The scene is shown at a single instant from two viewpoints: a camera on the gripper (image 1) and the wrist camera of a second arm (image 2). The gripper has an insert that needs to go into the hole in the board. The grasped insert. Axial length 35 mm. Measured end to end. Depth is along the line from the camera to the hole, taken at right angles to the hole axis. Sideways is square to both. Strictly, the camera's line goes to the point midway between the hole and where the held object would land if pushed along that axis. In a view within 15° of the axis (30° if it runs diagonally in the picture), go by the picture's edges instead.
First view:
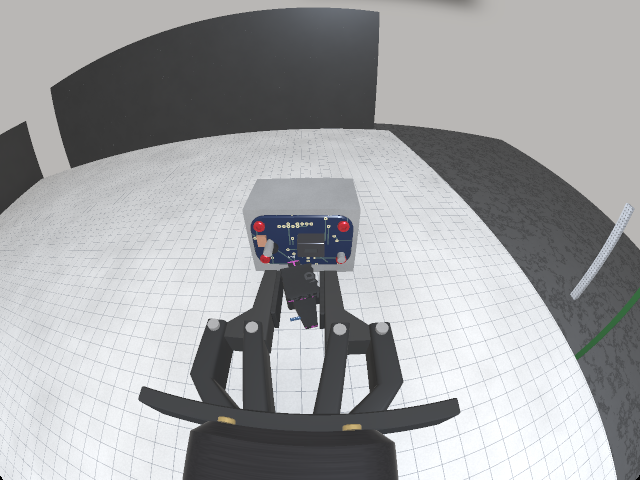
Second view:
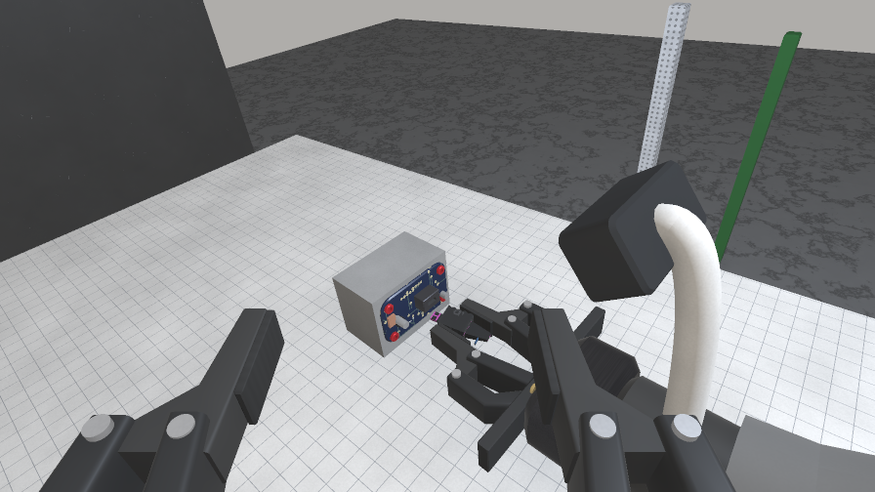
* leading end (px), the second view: (432, 315)
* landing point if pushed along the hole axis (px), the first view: (294, 251)
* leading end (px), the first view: (293, 262)
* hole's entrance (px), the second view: (432, 301)
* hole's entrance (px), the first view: (310, 250)

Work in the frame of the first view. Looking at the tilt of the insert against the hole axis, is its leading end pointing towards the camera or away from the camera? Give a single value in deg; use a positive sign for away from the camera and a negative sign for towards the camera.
-5

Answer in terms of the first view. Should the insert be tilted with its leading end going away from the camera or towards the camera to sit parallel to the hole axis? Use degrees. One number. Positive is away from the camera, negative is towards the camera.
5
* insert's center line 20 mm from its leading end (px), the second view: (464, 327)
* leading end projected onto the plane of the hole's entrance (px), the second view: (422, 309)

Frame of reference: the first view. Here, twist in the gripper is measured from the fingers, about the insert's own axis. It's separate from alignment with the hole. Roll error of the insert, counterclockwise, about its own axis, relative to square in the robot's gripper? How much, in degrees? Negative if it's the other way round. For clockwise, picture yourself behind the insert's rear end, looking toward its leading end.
-1

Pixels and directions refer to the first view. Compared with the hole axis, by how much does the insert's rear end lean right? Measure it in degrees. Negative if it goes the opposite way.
16

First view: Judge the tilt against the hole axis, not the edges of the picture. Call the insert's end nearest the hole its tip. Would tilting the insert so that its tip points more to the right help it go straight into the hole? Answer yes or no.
yes
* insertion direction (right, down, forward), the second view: [-0.73, -0.35, 0.58]
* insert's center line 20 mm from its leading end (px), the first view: (302, 296)

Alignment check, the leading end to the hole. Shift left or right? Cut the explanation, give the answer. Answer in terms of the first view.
right
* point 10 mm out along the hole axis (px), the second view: (444, 308)
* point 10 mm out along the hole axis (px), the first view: (310, 264)

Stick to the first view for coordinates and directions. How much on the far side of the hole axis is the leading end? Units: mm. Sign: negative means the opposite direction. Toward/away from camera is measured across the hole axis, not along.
1.2

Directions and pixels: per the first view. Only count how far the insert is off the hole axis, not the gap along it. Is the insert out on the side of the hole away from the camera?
Yes

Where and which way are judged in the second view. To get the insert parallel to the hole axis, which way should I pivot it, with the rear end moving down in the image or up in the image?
down

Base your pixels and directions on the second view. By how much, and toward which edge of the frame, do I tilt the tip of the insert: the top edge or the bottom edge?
9° toward the top edge
